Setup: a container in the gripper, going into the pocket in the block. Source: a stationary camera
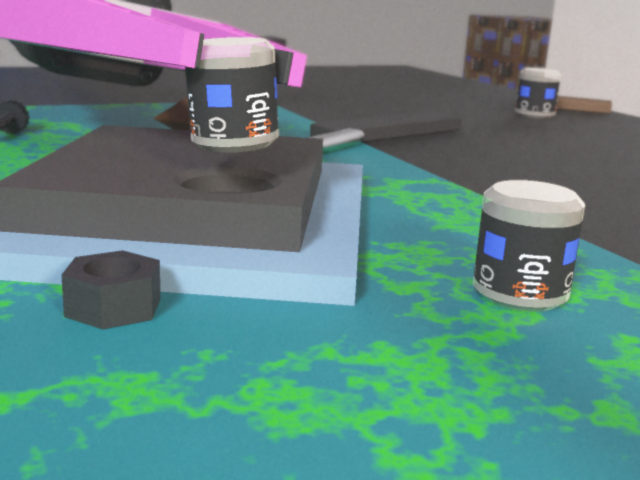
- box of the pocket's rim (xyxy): [180, 168, 274, 191]
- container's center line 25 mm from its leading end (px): [229, 50]
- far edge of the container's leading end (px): [235, 136]
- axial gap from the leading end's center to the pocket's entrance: 10.0 mm
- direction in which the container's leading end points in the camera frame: [0.03, 0.94, 0.35]
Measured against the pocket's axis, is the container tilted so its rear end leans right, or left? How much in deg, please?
left, 4.4°
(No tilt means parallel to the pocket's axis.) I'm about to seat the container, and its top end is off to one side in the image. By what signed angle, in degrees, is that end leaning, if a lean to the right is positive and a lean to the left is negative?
-4.4°
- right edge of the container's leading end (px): [271, 142]
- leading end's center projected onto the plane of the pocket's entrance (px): [235, 179]
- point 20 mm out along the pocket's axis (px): [228, 107]
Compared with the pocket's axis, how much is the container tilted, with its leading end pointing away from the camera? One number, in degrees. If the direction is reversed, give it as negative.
1.0
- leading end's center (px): [235, 143]
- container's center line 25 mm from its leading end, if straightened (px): [236, 50]
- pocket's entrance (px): [227, 179]
